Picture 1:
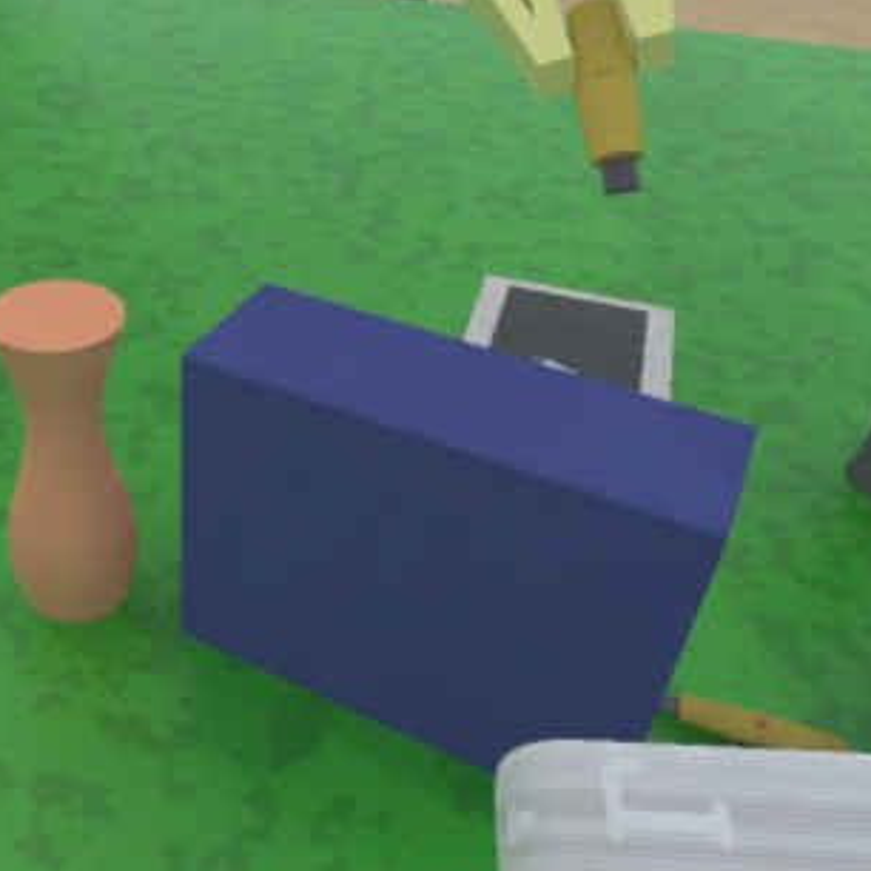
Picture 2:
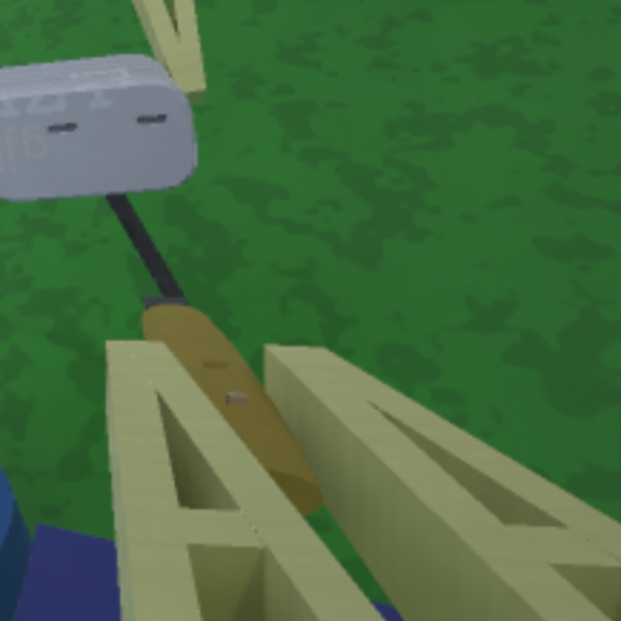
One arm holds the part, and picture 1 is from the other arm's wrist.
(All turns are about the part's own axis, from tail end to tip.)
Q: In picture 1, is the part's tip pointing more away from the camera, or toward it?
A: toward
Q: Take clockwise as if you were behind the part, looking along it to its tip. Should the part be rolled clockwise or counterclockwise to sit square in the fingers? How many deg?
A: 0°
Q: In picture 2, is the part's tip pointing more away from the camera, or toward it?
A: away
